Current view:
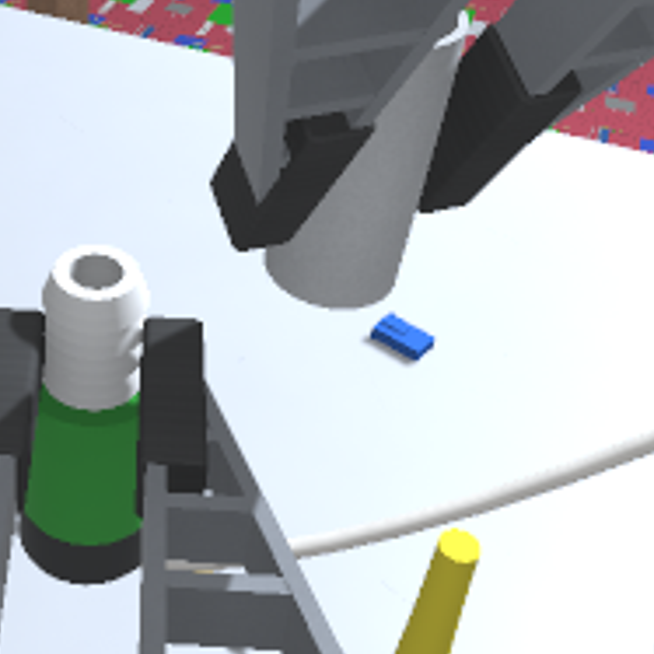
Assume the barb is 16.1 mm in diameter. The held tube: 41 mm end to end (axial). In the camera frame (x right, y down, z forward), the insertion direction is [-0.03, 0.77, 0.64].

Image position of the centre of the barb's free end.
x=96, y=271
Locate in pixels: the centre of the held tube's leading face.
x=329, y=267
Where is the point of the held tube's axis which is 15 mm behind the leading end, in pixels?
x=349, y=182
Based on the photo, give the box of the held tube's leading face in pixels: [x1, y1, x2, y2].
[263, 227, 395, 311]
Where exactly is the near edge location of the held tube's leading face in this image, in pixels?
x=329, y=310
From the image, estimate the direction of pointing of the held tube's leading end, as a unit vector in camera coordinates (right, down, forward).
[-0.06, 0.77, 0.63]
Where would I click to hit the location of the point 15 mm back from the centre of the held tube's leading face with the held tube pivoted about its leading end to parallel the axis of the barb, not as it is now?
x=346, y=182
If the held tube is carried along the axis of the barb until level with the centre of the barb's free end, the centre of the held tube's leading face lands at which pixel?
x=326, y=280
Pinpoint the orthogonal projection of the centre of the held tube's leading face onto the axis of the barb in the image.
x=96, y=258
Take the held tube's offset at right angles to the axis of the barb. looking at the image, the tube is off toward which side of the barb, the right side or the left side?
the right side
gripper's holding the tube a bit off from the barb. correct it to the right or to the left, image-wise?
to the left
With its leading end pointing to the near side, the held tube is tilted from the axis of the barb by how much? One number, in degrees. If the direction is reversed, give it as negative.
1
